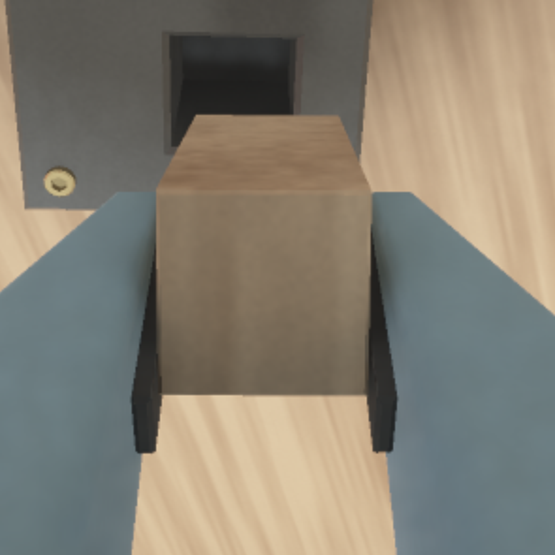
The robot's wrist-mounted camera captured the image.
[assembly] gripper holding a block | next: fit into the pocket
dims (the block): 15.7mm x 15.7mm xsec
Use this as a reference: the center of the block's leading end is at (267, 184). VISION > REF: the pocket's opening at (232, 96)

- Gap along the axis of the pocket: 22.0 mm
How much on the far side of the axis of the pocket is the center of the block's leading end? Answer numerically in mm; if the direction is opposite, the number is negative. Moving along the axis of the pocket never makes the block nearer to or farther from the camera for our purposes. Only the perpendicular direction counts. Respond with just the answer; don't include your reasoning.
-0.2
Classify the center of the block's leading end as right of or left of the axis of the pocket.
Right
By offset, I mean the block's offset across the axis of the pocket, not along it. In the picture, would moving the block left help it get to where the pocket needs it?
Yes
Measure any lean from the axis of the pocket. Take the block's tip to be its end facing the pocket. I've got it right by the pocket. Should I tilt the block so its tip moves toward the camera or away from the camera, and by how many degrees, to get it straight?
Tip toward the camera, 19°
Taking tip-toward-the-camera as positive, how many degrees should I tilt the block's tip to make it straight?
19 degrees
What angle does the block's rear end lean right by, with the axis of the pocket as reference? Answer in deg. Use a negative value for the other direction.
-1
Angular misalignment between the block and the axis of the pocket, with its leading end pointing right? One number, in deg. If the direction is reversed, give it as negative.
1
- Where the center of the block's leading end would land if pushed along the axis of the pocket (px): (266, 96)
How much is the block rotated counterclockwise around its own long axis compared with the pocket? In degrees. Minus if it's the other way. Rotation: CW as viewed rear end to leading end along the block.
1
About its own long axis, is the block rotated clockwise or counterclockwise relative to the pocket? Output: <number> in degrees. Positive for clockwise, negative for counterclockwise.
-1
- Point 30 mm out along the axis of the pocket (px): (223, 225)
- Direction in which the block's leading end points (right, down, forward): [-0.01, -0.13, 0.99]
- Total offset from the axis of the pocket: 4.6 mm
